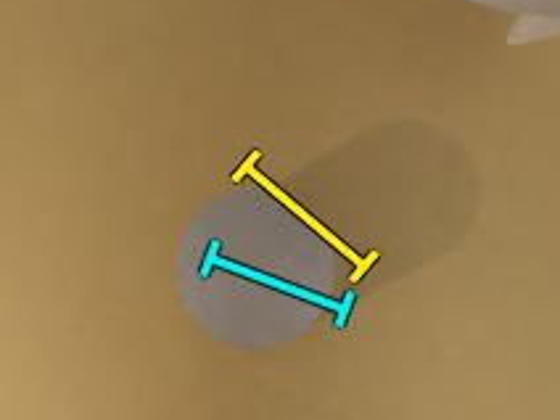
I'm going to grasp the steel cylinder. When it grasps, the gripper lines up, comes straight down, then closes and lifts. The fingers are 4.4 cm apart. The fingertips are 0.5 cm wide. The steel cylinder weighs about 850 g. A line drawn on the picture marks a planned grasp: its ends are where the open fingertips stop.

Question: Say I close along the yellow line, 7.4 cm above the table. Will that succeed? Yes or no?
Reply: No
